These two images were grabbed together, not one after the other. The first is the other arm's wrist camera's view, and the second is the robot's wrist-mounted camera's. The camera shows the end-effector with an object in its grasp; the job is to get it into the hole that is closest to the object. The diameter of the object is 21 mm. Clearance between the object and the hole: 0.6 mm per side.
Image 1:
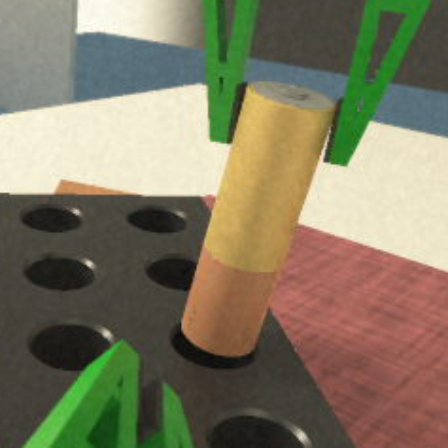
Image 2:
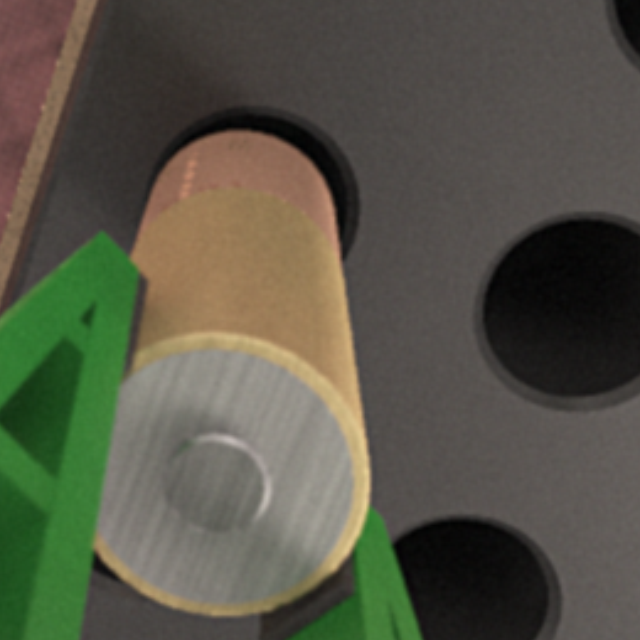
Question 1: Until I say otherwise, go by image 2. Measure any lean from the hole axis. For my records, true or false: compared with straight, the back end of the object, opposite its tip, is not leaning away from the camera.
True
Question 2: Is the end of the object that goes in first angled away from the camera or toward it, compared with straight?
away
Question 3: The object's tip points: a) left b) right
b
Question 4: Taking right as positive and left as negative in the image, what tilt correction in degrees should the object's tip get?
-4°
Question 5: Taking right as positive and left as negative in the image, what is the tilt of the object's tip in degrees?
4°
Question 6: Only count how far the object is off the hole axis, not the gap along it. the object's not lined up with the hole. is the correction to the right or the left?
to the right
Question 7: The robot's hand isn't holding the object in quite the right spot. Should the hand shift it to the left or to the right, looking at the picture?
It should shift it to the right.
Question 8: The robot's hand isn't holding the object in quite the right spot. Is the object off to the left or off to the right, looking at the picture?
It's off to the left.
